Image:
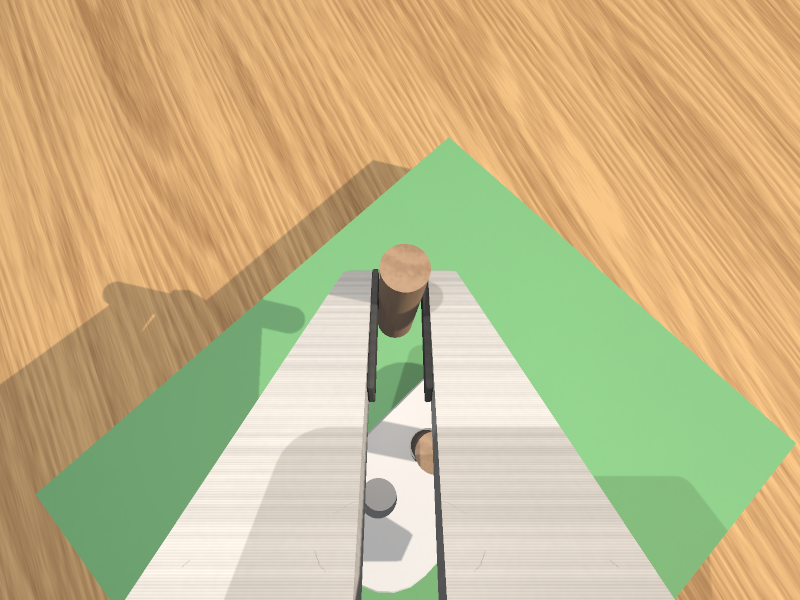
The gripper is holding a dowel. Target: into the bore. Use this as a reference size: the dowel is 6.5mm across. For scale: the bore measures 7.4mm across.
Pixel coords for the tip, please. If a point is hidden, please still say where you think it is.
[395, 320]
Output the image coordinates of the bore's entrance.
[378, 498]
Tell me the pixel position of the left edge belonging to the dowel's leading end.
[377, 320]
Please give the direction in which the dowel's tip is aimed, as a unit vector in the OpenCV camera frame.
[-0.05, 0.27, 0.96]
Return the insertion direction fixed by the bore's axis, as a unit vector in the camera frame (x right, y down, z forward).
[0.00, 0.26, 0.97]
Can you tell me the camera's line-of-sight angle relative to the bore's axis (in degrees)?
8°
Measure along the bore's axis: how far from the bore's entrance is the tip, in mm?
Can't tell exactly when looking along the axis: probably 5 to 16 mm. A look from the side would help.
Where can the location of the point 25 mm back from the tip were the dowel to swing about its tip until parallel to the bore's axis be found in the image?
[393, 280]
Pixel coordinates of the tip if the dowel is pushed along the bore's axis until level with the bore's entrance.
[395, 333]
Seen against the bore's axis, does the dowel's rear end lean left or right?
Right
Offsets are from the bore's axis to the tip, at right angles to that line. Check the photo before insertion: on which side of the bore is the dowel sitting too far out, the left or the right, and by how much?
The right, 3.3 mm
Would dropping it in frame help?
Yes
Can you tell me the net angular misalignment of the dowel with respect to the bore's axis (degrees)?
3°
